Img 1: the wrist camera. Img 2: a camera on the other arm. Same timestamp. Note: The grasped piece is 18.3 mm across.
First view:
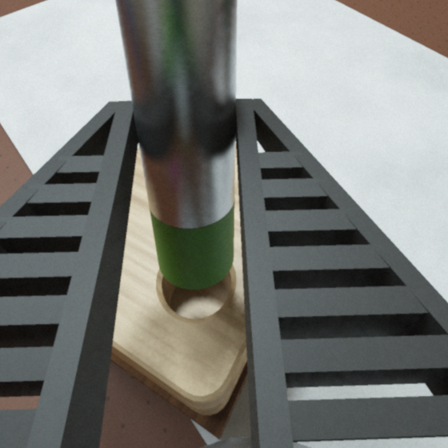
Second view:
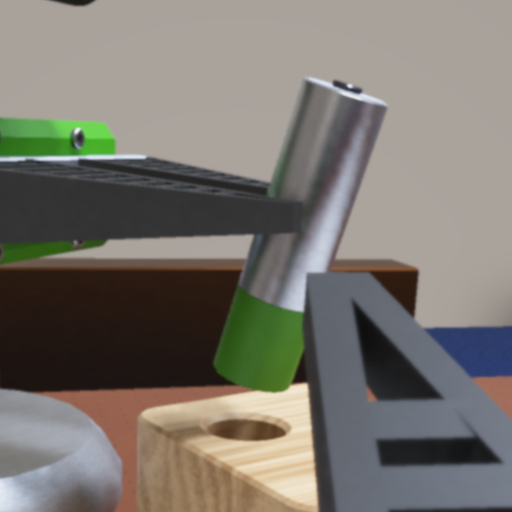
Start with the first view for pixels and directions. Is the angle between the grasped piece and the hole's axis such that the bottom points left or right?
Left
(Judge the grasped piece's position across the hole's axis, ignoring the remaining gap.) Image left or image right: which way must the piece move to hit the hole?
Image left
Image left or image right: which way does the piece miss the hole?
Image right
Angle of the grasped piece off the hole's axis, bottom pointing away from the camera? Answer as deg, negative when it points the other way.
-16
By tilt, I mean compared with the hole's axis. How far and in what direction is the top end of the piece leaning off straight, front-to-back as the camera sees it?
16° away from the camera
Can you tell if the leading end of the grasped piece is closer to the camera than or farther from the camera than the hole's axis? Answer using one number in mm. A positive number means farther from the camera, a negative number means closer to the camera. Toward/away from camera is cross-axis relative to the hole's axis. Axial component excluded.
1.0
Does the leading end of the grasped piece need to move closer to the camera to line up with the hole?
Yes
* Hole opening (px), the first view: [196, 279]
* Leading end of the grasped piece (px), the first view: [196, 257]
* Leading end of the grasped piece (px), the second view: [251, 375]
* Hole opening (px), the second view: [246, 426]
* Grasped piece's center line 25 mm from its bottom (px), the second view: [285, 273]
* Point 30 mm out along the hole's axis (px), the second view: [251, 298]
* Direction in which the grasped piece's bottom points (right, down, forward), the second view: [-0.29, 0.89, 0.36]
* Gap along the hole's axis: 12.6 mm
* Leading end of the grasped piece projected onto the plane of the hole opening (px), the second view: [249, 427]
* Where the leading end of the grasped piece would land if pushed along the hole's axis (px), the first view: [199, 275]
